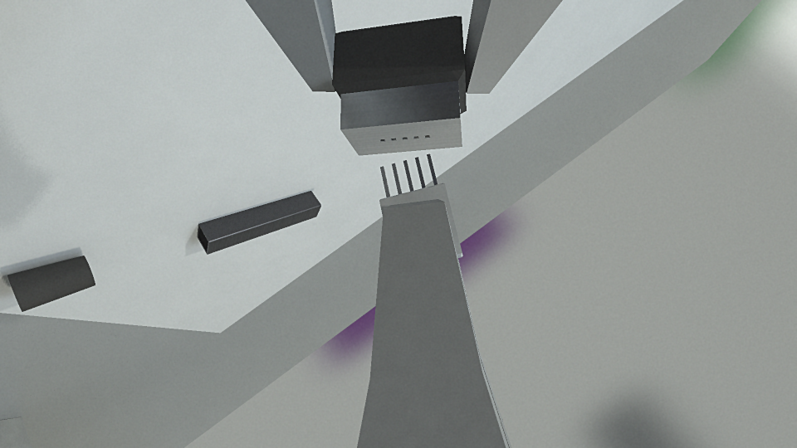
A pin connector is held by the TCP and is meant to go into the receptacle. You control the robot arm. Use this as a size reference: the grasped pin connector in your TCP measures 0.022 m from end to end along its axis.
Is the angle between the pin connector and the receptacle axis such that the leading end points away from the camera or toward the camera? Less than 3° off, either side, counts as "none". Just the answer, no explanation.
none
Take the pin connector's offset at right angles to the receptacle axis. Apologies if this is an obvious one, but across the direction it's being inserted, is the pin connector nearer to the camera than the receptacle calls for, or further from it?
nearer
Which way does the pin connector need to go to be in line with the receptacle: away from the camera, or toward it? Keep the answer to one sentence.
It needs to go away from the camera.
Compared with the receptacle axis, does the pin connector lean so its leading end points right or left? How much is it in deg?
11° left
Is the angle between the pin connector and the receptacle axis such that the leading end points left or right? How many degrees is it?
11° left
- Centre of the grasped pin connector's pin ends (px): (405, 161)
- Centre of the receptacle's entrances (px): (404, 138)
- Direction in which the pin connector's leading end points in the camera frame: [-0.20, -0.94, 0.26]
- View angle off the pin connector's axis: 68°
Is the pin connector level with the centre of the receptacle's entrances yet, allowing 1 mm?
No
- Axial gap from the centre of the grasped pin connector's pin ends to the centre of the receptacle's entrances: 6.8 mm
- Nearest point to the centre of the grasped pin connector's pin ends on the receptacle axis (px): (405, 167)
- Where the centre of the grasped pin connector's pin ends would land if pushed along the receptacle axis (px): (404, 131)
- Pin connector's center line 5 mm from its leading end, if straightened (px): (405, 183)
